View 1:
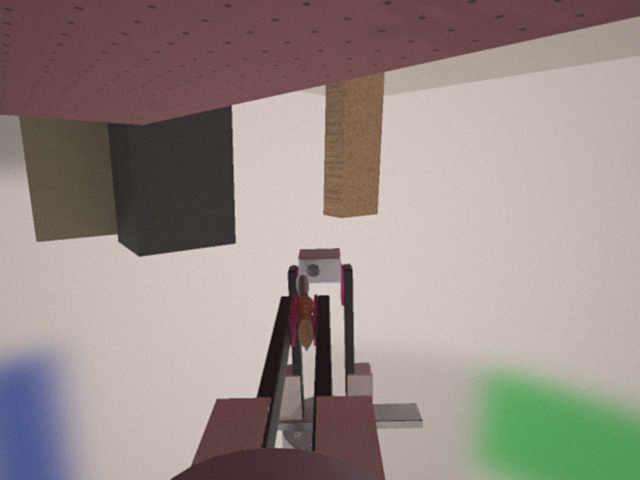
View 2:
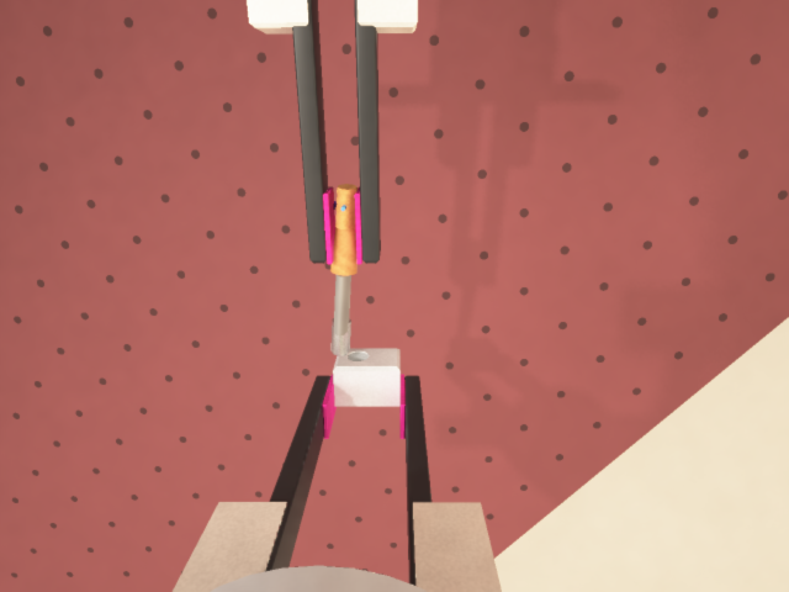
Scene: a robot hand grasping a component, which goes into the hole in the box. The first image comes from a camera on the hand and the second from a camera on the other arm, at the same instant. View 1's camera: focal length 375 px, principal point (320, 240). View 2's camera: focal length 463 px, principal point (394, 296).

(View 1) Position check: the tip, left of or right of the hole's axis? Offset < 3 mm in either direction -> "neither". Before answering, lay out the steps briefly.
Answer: Tip at (302, 279), hole at (313, 270)
Gap along the axis ≈ 3.6 mm
Pushed straight in, it lands at (302, 277)
Its miss has a component of 9.4 px left
Scale that way ≈ 1.78 px/mm
Offset = 9.4 / 1.78 = 5.3 mm
Final answer: Left

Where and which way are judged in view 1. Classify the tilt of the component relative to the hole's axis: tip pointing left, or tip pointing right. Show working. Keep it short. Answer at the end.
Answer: Tip at (302, 279)
50 mm back along its center line: (305, 323)
If it were straight, that would be at (295, 323)
The difference has a component of 9.4 px right
At about 2.34 px/mm, that's 9.4 / 2.34 = 4.0 mm
Its tail end leans asin(4.0 / 50) = 5° that way, so its tip points left
Final answer: Left

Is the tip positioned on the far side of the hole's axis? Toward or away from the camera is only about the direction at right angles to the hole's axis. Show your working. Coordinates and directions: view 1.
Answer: View 1: tip at (302, 279), hole at (313, 270)
View 2: tip at (340, 352), hole at (357, 356)
Let g be the gap along the axis, d the offset away from view 1's camera, and s the offset to the right in view 1
s ≈ -5.3 mm
In view 1 it looks 5.6 mm out along the axis: 0.35 g + 0.93 d + 0.03 s = 5.6
In view 2 it looks 1.6 mm out along the axis: 0.88 g - 0.45 d - 0.12 s = 1.6
Solving: g = 3.6 mm, d = 4.8 mm
Final answer: Yes
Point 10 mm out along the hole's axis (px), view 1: (312, 277)
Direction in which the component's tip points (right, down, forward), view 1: [-0.07, -0.27, 0.96]
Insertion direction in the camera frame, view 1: [0.01, -0.28, 0.96]
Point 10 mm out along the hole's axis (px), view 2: (357, 331)
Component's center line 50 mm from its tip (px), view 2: (346, 214)
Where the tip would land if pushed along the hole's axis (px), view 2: (340, 361)
